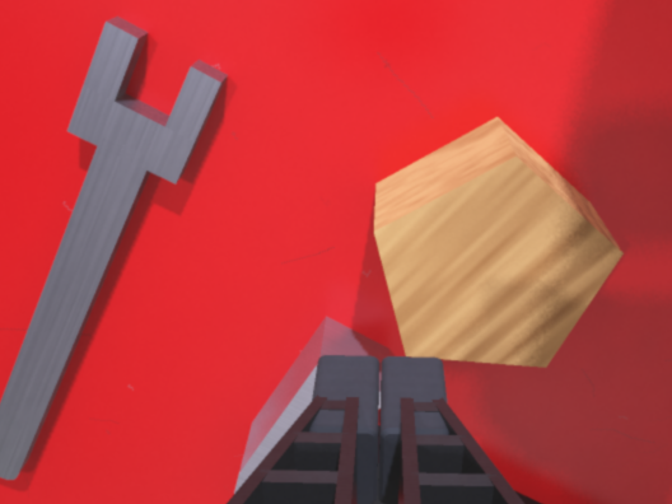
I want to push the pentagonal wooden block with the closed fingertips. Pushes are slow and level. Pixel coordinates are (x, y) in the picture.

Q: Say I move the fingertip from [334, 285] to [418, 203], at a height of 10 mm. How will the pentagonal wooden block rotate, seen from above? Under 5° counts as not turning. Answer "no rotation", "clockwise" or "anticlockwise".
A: clockwise
